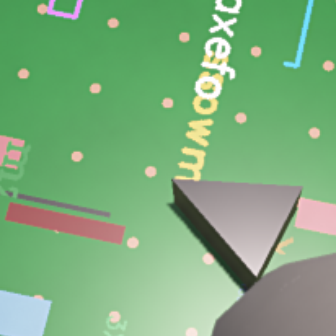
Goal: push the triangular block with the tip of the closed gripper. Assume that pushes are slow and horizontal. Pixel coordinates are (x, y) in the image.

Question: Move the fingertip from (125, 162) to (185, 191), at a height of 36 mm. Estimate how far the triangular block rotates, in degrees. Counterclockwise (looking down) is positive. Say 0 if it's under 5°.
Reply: 0
